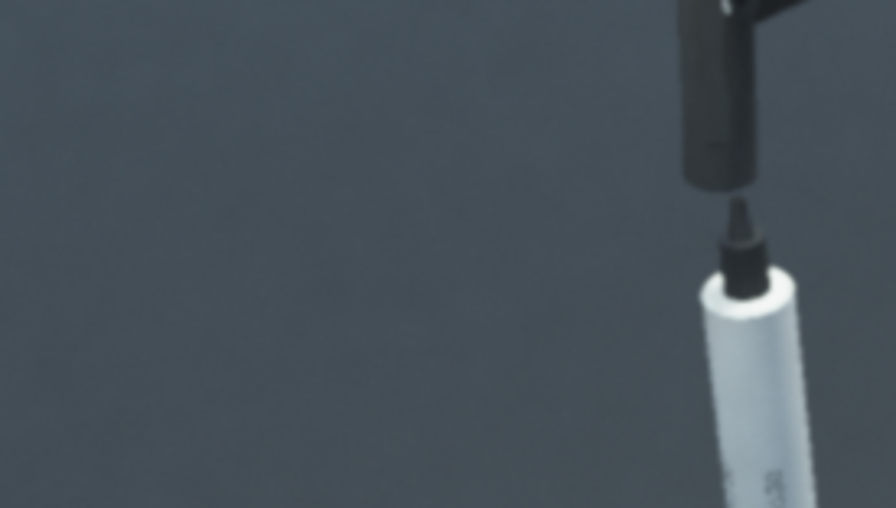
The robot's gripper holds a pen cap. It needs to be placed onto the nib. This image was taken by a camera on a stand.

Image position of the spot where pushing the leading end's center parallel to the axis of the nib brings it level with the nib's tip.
x=723, y=199

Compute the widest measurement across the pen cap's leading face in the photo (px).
75

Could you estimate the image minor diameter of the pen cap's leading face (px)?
34

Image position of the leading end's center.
x=720, y=175

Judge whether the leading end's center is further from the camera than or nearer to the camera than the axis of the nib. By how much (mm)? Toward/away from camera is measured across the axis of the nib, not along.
0.8 mm further

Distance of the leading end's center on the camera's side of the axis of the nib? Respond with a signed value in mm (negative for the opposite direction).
-0.8

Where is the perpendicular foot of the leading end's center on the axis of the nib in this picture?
x=734, y=176

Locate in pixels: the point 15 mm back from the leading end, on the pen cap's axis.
x=718, y=93

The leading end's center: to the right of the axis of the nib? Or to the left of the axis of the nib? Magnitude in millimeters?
2.2 mm left

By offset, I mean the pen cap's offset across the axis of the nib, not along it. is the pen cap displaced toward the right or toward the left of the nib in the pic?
toward the left

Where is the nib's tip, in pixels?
x=737, y=200

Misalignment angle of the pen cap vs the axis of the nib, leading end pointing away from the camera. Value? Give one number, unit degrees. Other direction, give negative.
-3.5

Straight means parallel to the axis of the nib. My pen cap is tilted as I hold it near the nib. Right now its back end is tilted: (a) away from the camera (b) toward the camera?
a
